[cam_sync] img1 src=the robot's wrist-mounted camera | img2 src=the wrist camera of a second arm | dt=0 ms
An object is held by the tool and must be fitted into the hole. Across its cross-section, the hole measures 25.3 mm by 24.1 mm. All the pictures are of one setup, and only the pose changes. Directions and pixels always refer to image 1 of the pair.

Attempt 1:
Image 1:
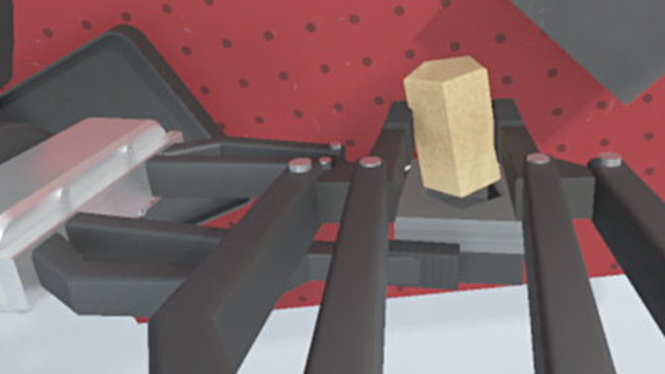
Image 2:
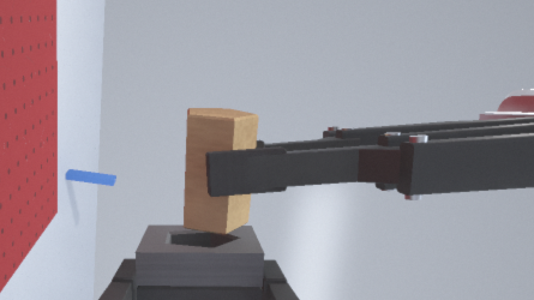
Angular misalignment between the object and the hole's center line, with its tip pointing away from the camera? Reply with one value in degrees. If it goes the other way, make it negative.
2
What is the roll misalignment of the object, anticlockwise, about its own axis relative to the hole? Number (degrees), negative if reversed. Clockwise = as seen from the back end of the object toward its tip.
2
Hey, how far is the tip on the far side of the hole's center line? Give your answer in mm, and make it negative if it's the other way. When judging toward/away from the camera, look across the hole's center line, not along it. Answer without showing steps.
-4.3
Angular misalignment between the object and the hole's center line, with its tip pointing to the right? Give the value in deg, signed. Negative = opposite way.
8
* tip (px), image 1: (462, 178)

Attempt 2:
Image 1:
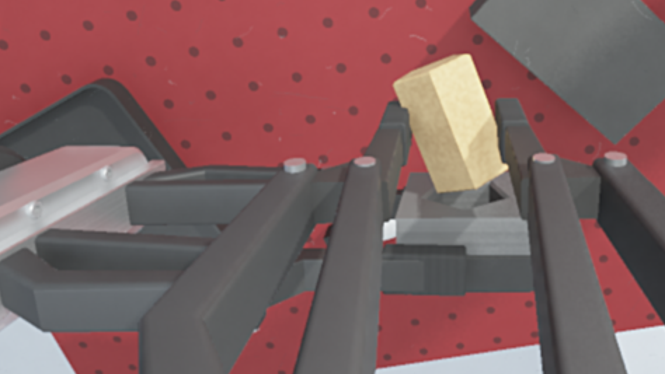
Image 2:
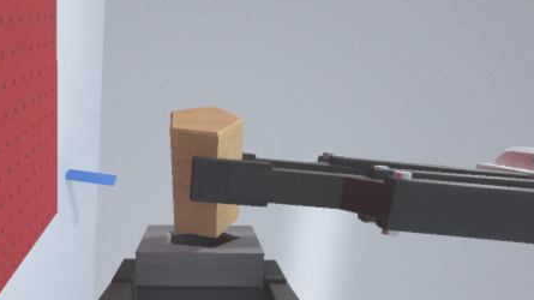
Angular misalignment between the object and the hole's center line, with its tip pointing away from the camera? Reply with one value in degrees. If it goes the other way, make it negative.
-1
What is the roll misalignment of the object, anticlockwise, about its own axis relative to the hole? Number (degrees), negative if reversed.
2
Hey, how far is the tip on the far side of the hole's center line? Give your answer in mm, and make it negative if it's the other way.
-1.2
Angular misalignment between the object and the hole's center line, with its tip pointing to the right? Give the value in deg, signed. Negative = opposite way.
20
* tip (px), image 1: (474, 177)
